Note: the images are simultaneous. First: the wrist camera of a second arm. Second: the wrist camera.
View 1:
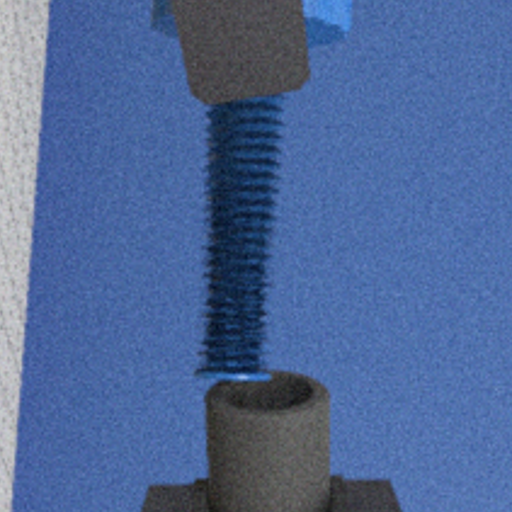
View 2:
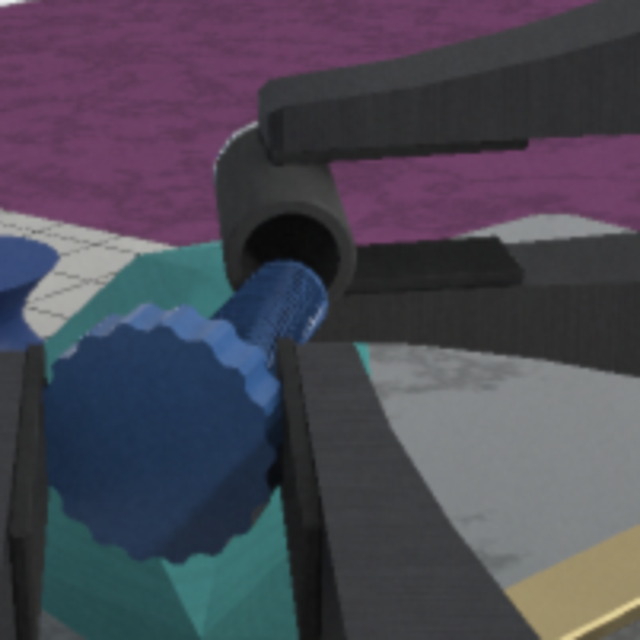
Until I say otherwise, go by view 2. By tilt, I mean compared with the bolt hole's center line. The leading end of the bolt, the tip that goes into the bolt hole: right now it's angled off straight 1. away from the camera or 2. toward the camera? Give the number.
1

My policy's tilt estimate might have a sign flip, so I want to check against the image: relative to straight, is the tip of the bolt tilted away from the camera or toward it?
The tip is tilted away from the camera.

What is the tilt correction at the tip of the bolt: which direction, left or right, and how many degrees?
Left, 18°

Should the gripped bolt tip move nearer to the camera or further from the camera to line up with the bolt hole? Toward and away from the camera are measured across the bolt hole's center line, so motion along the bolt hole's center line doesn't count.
Nearer

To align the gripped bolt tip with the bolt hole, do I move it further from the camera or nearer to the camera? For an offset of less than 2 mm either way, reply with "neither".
Nearer
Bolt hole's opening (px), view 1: (266, 392)
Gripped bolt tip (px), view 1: (231, 378)
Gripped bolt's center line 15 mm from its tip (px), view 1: (239, 224)
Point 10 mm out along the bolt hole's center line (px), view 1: (264, 295)
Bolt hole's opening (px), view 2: (290, 260)
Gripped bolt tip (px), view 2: (287, 300)
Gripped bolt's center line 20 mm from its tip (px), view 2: (224, 367)
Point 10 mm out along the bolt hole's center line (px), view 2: (299, 298)
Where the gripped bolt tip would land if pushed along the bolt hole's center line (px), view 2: (286, 294)
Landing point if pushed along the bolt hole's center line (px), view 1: (232, 391)
